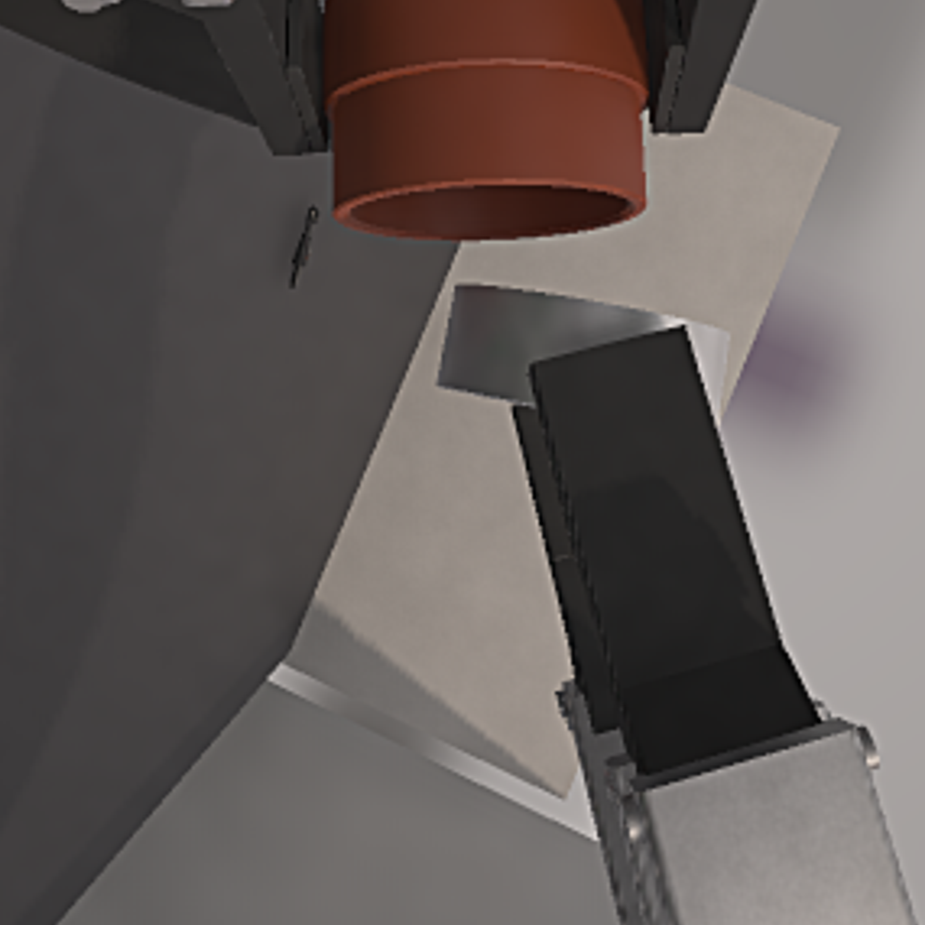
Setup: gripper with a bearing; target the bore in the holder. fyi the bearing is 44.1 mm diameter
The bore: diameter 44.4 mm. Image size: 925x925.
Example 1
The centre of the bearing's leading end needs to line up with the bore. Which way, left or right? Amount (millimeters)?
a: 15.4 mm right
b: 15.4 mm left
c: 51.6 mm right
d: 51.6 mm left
b
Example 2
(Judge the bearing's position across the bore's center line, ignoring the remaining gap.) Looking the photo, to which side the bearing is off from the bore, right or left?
Right
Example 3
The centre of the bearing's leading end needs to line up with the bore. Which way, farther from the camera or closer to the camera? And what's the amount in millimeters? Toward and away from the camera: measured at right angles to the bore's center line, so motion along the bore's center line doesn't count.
Hard to tell from this view: probably between 13.0 mm closer and 1.0 mm closer. A closer look or another angle would help.
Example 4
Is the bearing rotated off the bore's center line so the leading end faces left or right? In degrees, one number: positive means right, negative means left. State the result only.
+12.4
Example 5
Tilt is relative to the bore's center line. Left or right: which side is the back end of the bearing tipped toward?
Left
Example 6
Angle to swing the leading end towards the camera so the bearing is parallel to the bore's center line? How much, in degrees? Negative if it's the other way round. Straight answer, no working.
-2.6
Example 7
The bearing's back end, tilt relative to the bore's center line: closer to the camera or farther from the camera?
Farther
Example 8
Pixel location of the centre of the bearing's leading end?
x=591, y=310
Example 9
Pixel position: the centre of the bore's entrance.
x=490, y=215
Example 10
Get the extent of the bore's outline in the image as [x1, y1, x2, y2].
[350, 186, 629, 238]
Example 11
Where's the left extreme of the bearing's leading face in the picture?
x=455, y=286
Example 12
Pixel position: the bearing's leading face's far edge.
x=587, y=318
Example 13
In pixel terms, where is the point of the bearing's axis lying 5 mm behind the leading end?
x=586, y=342
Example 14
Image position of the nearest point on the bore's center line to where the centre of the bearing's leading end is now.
x=493, y=311
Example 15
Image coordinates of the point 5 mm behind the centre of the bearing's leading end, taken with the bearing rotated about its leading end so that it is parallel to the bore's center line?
x=592, y=342
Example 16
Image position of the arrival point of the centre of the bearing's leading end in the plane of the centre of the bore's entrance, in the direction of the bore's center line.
x=586, y=216
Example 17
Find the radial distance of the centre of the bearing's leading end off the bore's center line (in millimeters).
15.9 mm
